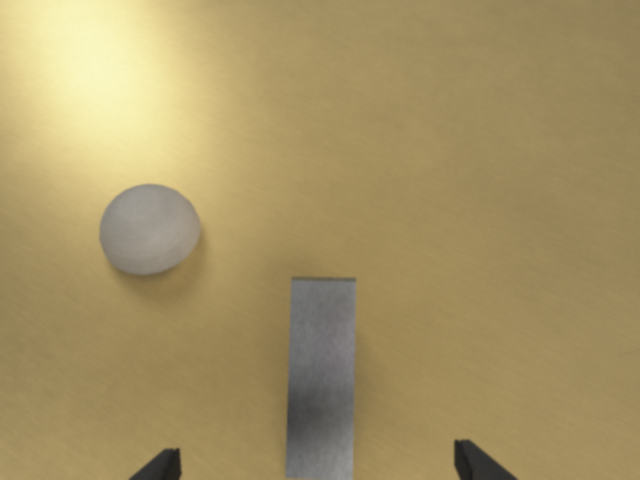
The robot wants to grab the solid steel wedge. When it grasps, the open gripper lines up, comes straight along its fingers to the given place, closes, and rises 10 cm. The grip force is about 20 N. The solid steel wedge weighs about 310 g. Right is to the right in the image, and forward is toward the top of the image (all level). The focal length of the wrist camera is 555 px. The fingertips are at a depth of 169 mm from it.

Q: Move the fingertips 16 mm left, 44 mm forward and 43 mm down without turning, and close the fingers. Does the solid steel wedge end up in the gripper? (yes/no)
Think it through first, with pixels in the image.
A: Open fingertips: (182, 375) and (382, 369)
Their height above the table: 13 mm
Way in: clear.
The fingers overlap it by 12 mm from their tips.
Width at the pads: 27 mm
Once gripped, the pads press on it about 5° from head-on.
Weight: about 310 g
Center of mass: (322, 360)
The pads can hold that.
Answer: yes
